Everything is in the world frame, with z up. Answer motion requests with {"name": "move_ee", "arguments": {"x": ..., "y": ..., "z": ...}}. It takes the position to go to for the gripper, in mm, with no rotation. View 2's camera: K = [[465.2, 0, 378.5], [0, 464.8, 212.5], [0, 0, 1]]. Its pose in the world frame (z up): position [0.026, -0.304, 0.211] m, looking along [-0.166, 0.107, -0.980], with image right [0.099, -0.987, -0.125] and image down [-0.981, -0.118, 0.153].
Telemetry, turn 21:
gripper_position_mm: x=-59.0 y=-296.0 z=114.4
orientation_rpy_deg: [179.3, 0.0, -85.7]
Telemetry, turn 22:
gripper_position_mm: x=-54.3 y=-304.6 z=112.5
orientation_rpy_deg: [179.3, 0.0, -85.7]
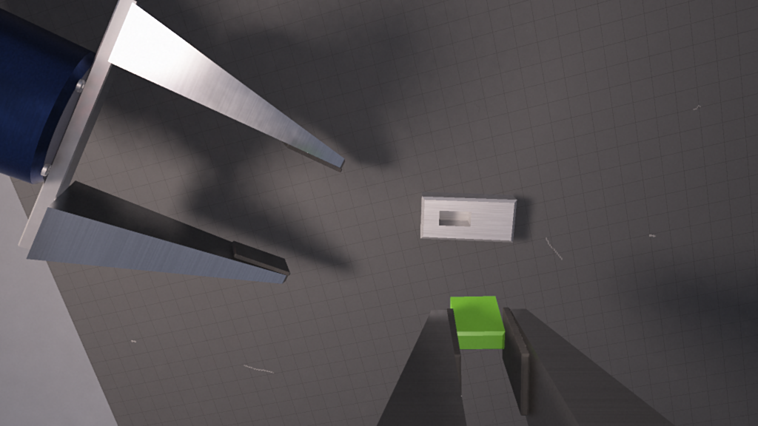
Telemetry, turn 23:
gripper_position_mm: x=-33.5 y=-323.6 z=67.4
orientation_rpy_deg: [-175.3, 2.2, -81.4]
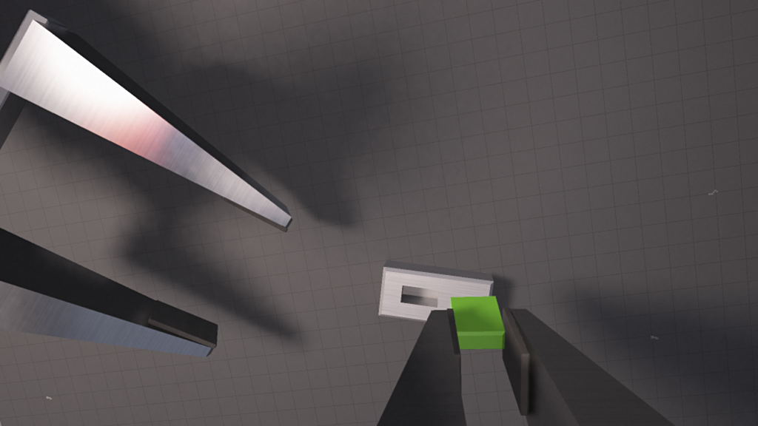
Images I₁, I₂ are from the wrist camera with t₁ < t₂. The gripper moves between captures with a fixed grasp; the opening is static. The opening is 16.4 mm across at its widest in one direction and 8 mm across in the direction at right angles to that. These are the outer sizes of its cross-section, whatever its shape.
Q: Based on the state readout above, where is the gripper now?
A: x=-33.5 y=-323.6 z=67.4

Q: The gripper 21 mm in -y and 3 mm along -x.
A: {"name": "move_ee", "arguments": {"x": -36.5, "y": -344.6, "z": 67.4}}
